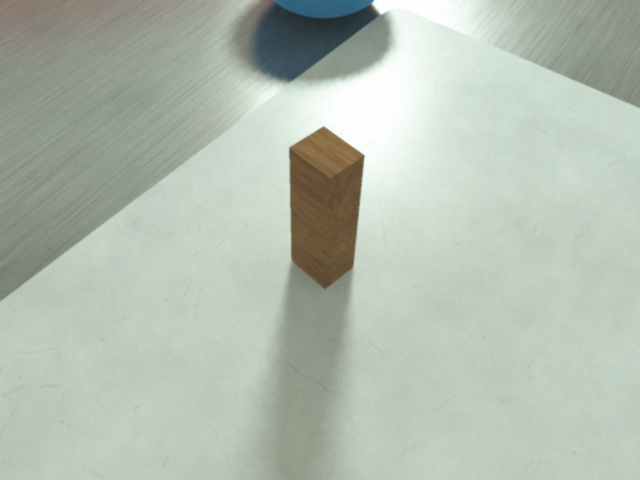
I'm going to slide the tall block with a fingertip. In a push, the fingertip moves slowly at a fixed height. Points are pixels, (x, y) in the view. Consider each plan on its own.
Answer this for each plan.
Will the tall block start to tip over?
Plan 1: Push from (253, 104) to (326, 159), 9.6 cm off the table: Yes.
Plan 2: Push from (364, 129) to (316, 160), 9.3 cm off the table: Yes.
